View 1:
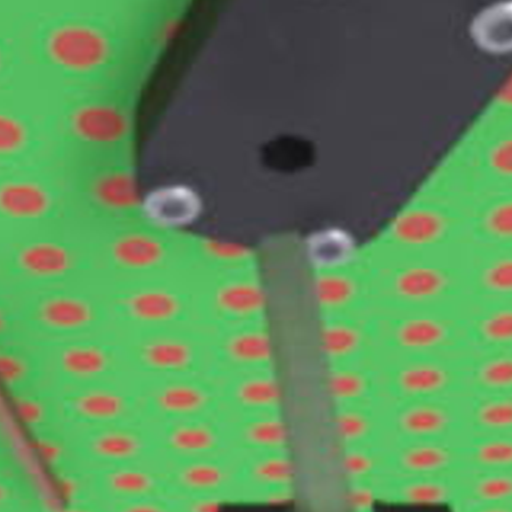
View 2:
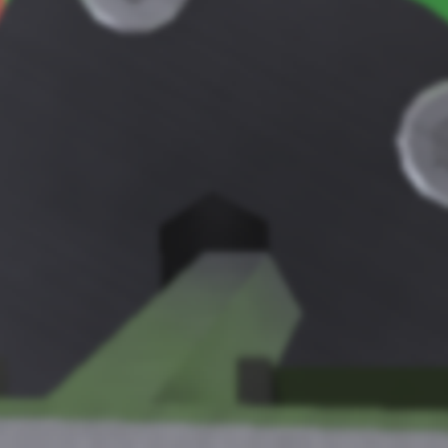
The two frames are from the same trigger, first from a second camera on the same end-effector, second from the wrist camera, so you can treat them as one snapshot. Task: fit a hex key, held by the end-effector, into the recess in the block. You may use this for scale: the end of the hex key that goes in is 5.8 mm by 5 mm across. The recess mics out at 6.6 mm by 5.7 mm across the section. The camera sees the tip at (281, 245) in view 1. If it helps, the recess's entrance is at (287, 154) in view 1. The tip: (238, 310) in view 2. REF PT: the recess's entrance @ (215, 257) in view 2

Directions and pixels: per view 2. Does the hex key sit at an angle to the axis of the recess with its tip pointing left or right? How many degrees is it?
Right, 6 deg

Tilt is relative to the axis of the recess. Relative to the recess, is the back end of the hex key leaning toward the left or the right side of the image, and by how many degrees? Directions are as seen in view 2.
Toward the left side, 6 degrees

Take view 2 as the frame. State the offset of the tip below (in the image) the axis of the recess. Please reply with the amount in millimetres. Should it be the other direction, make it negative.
1

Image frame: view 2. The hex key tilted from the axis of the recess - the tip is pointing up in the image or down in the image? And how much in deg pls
Down, 3 deg

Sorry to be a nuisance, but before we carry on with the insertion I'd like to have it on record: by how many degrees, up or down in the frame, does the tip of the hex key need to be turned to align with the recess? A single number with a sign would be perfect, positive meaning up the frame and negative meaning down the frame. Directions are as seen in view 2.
+3°

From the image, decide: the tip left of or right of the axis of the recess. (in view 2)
Right

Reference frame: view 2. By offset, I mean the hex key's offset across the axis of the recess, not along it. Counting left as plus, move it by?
1 mm

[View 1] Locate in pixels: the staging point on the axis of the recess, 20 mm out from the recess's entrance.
(295, 313)

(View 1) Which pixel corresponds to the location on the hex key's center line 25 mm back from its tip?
(317, 463)

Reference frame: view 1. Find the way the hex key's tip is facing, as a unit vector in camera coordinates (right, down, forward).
[-0.15, -0.91, 0.38]

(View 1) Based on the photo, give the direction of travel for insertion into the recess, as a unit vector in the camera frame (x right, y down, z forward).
[-0.05, -0.90, 0.43]

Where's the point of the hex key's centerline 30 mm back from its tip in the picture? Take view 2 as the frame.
(148, 433)

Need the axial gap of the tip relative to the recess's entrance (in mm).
12 mm

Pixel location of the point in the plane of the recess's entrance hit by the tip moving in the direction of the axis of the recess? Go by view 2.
(237, 268)

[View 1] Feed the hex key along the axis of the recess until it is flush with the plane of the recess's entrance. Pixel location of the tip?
(276, 151)

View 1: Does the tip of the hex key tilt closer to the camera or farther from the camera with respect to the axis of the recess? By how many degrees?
Closer, 3 deg

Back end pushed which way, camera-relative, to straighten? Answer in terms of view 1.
Toward the camera.

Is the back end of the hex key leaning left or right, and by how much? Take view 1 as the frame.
Right, 6°

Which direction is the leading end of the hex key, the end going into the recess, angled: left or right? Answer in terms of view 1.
left
